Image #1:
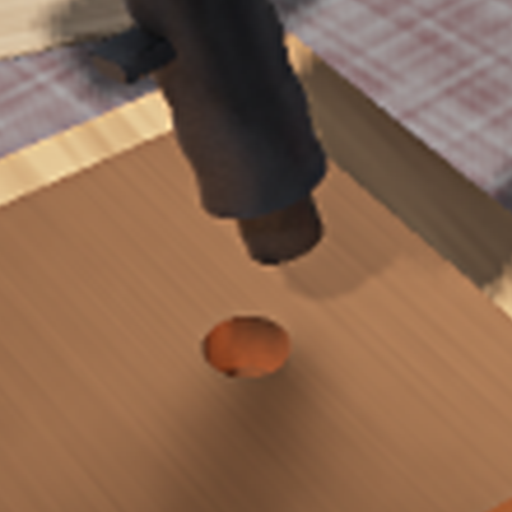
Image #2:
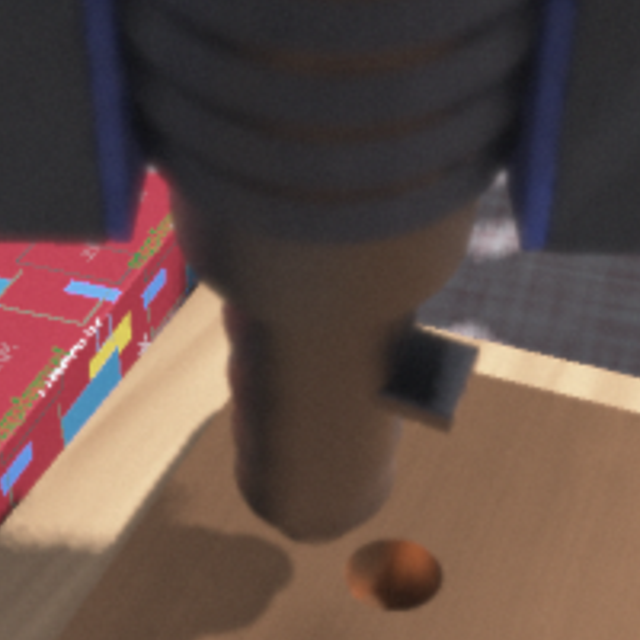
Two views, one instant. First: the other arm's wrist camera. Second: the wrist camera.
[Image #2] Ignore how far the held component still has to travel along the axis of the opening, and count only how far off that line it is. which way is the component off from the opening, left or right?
left
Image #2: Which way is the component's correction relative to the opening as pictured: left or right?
Right
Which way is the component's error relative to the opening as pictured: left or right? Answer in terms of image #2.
Left
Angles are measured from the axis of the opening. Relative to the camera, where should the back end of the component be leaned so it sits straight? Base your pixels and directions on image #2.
Away from the camera
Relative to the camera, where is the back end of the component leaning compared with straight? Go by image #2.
Toward the camera
